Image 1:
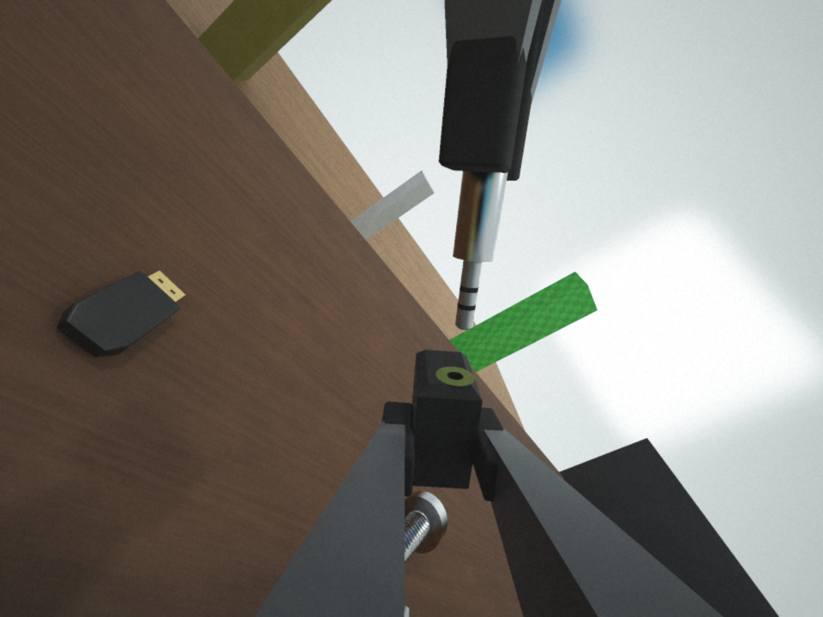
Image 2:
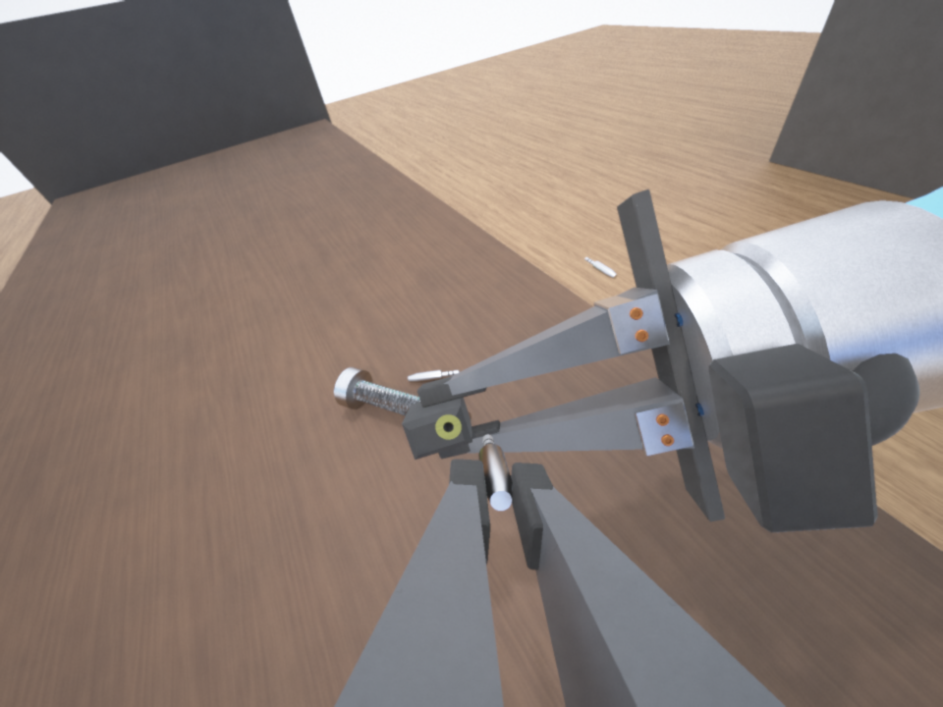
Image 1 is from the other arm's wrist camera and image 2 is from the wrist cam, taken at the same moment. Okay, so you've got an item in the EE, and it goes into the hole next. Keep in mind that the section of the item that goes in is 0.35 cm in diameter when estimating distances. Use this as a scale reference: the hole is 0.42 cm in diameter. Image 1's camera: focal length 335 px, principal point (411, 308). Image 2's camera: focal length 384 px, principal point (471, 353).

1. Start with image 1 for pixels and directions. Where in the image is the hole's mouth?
(455, 375)
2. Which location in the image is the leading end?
(463, 327)
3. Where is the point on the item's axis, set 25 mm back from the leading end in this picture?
(481, 195)
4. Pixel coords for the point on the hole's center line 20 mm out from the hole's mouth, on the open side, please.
(464, 301)
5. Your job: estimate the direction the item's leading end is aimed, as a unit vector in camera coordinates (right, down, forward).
[-0.08, 0.94, 0.32]
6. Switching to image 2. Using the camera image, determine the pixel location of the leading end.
(487, 439)
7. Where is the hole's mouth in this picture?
(448, 427)
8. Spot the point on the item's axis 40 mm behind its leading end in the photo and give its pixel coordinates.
(500, 500)
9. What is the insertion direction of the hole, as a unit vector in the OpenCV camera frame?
[-0.02, -0.15, 0.99]
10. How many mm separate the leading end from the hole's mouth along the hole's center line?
18.4 mm
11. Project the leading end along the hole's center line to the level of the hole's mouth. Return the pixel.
(484, 421)
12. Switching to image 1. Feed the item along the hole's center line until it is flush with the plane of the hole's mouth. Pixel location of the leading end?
(453, 407)
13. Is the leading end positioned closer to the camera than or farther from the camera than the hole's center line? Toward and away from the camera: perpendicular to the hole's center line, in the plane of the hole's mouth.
closer
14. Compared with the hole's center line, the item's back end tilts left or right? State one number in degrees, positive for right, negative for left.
1
